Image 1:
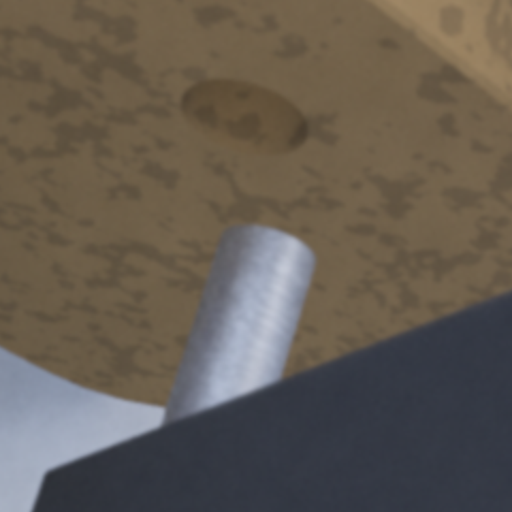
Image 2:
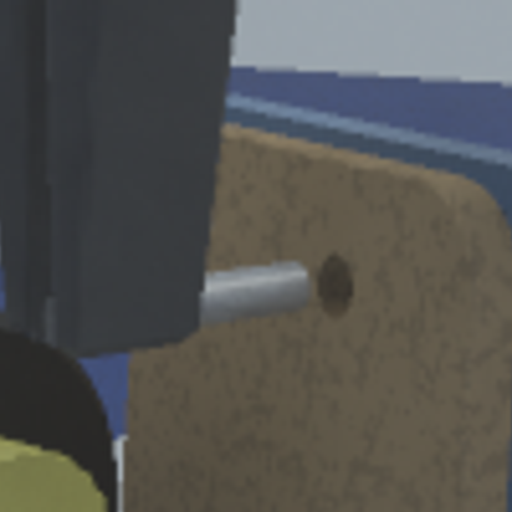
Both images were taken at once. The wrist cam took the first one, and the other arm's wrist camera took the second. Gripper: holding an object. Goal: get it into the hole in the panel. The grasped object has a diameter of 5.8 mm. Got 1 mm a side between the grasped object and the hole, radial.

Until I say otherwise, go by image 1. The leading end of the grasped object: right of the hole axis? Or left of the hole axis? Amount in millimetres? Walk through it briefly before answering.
Tip at (268, 249), hole at (244, 118)
Gap along the axis ≈ 7.4 mm
Pushed straight in, it lands at (296, 142)
Its miss has a component of 56.7 px right
Scale that way ≈ 16.68 px/mm
Offset = 56.7 / 16.68 = 3.4 mm
=> right, 3.4 mm

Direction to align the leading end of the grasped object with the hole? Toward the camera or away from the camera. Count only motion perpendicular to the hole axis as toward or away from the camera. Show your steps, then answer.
Image 1: tip at (268, 249), hole at (244, 118)
Image 2: tip at (296, 286), hole at (334, 287)
Let g be the gap along the axis, d the offset away from image 1's camera, and s the offset to the right in image 1
s ≈ 3.4 mm
In image 1 it looks 6.8 mm out along the axis: 0.86 g + 0.52 d - 0.01 s = 6.8
In image 2 it looks -0.4 mm across the axis (down is positive): 0.93 d - 0.38 s = -0.4
Solving: g = 7.4 mm, d = 1.0 mm
=> toward

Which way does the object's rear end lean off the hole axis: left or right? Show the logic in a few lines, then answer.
Tip at (268, 249)
10 mm back along its center line: (220, 403)
If it were straight, that would be at (228, 401)
The difference has a component of 7.3 px left
At about 17.46 px/mm, that's 7.3 / 17.46 = 0.4 mm
Its rear end leans asin(0.4 / 10) = 2° that way, so its tip points right
=> left

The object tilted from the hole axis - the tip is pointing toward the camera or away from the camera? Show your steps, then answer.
Tip at (268, 249)
10 mm back along its center line: (220, 403)
If it were straight, that would be at (228, 401)
The difference has a component of 4.5 px away from the camera
At about 6.59 px/mm, that's 4.5 / 6.59 = 0.7 mm
Its rear end leans asin(0.7 / 10) = 4° that way, so its tip points toward the camera
=> toward
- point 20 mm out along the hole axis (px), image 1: (161, 420)
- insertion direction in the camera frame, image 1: [0.23, -0.92, 0.32]
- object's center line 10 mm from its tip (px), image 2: (221, 297)
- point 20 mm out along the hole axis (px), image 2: (186, 295)
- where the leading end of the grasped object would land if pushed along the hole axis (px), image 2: (350, 283)
